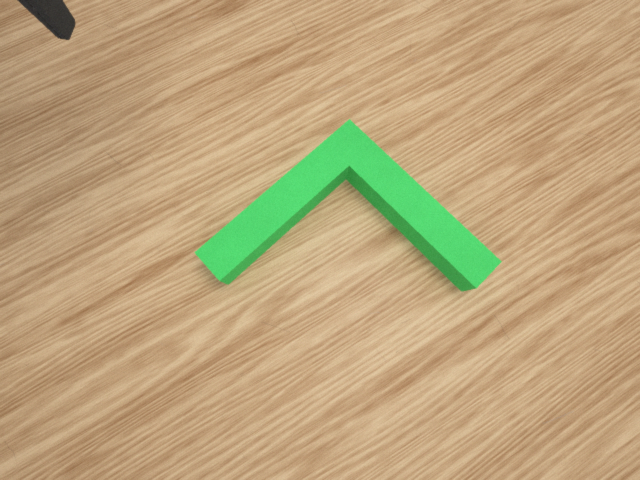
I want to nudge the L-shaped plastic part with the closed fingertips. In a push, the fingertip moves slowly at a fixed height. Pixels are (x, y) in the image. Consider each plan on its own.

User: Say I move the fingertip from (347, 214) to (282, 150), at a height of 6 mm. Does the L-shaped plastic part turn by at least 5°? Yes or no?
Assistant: No

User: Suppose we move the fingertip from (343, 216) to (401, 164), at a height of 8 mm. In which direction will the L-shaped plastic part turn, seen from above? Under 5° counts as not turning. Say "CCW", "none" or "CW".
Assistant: none

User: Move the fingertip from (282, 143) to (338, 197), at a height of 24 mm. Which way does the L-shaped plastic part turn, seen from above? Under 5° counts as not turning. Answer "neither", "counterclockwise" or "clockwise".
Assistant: neither

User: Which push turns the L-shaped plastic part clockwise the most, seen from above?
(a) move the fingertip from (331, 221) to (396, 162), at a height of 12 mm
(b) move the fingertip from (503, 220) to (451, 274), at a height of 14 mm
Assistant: (b)

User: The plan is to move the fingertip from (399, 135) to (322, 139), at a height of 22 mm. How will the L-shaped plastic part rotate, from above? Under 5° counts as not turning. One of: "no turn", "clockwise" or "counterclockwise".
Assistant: counterclockwise

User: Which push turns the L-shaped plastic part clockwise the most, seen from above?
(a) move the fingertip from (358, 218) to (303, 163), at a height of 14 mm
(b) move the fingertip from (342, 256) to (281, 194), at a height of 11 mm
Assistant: (b)

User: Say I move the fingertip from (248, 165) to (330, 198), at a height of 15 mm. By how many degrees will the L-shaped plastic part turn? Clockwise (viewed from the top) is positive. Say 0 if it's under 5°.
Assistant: 0

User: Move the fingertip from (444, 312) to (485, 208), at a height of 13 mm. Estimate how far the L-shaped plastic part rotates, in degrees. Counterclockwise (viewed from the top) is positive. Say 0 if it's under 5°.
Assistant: 28

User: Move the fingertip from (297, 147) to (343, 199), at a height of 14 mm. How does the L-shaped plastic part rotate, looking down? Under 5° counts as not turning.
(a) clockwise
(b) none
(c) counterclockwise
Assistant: b

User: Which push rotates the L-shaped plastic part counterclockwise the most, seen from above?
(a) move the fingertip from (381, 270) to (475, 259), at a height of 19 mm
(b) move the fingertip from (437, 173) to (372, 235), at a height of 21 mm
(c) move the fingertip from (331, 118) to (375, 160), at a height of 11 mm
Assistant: (a)
